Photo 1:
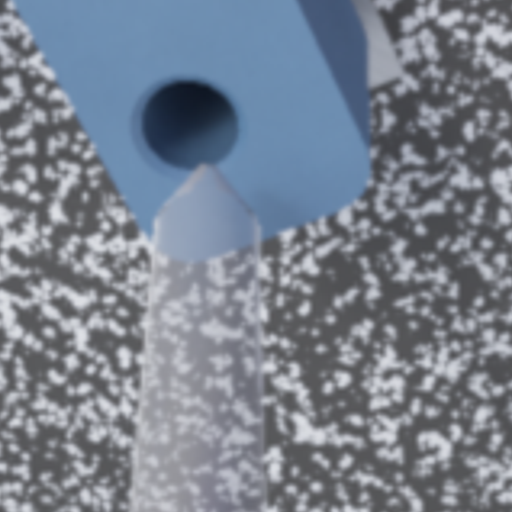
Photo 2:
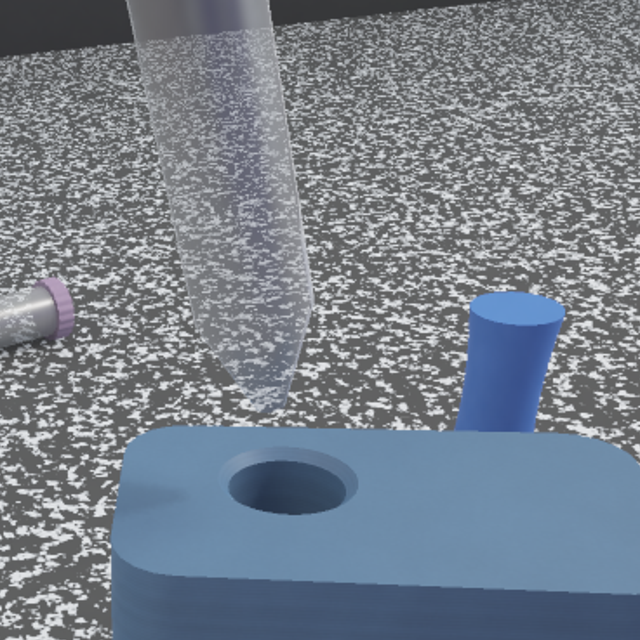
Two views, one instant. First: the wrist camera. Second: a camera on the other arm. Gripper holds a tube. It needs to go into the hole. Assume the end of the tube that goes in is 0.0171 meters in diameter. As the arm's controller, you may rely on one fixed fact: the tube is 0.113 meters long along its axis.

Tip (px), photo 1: [208, 173]
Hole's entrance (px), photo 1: [188, 129]
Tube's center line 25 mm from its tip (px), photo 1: [205, 270]
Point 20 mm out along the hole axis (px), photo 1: [173, 177]
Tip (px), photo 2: [270, 406]
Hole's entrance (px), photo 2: [287, 479]
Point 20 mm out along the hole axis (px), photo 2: [297, 363]
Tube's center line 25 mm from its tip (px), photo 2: [241, 247]
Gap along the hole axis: 14.9 mm
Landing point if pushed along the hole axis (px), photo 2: [264, 491]
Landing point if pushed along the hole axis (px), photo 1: [217, 138]
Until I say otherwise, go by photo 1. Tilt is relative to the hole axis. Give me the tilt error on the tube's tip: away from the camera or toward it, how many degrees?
Toward the camera, 9.7°
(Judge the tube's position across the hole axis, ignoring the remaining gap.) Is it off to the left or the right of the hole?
right
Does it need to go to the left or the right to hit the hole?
left
